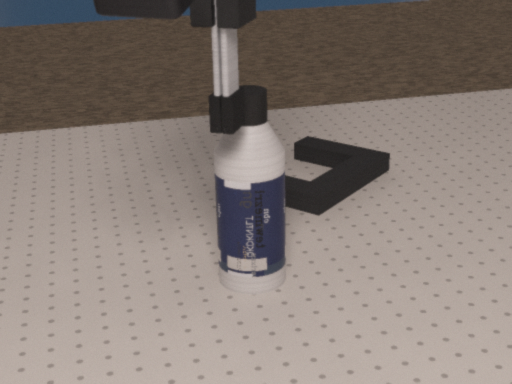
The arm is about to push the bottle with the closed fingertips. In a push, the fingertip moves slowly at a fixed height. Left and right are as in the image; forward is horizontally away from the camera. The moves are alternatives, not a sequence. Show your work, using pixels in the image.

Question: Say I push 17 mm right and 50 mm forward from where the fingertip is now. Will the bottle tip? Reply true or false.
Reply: Center of mass: (250, 203)
Path: (227, 128) to (253, 106)
The push is 138 mm up, and the edge of the base is 26 mm past the center of mass.
Tipping takes table friction over about 0.2, and most tables have more.
Answer: true

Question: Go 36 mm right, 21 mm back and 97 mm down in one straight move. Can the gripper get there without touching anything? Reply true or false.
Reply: Path of the gripper's tip: (227, 128) to (282, 267)
Height above the table: 138 mm to 41 mm
Nothing is in the way.
Answer: true

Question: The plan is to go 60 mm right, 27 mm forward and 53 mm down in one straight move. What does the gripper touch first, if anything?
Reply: Path of the gripper's tip: (227, 128) to (312, 184)
Height above the table: 138 mm to 85 mm
After 25 mm, a finger hits the bottle at (250, 138).
Answer: The bottle
